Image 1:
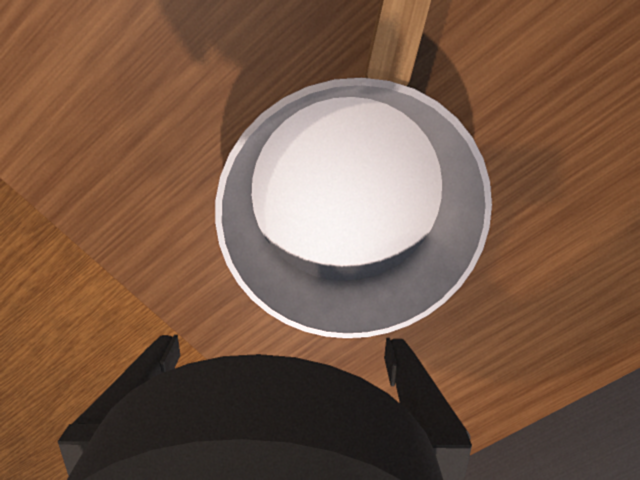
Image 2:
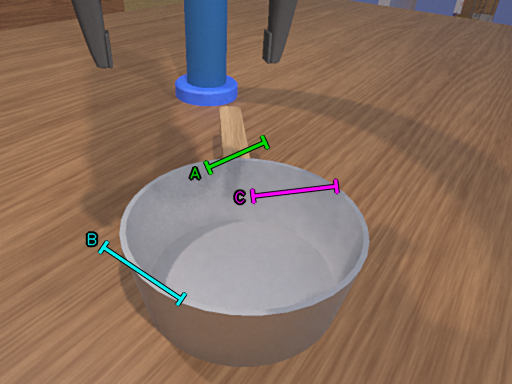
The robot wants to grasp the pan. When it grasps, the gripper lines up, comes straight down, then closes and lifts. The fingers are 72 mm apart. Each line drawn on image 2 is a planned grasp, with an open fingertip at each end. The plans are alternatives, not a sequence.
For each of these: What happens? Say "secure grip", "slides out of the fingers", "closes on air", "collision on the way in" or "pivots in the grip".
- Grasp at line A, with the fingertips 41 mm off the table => pivots in the grip
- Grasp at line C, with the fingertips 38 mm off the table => pivots in the grip
